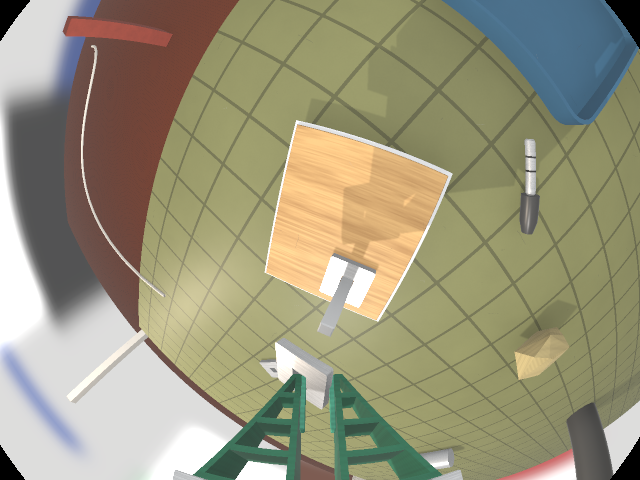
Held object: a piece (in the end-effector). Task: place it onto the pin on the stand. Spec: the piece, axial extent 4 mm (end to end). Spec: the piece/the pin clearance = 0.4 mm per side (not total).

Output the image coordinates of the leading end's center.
(306, 372)
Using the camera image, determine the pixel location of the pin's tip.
(325, 330)
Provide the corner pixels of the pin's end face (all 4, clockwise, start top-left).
(321, 324), (332, 329), (329, 336), (318, 331)
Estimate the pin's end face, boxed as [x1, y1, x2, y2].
[318, 324, 332, 336]
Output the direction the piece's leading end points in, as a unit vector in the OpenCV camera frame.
[0.62, -0.24, 0.75]
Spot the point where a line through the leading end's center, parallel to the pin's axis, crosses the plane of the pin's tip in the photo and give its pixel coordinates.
(318, 345)
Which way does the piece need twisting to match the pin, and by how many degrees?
Clockwise, 15°
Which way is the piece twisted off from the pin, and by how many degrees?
Counterclockwise, 15°
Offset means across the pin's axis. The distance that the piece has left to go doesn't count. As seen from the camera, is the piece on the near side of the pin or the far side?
far
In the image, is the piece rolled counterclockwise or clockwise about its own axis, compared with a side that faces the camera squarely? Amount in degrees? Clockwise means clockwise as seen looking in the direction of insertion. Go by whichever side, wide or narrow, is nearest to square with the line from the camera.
Counterclockwise, 26°
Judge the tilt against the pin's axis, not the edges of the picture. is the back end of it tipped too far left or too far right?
left
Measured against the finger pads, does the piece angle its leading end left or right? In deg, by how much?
Unclear from this view: somewhere between 28° right and 80° right. A closer look or another angle would help.
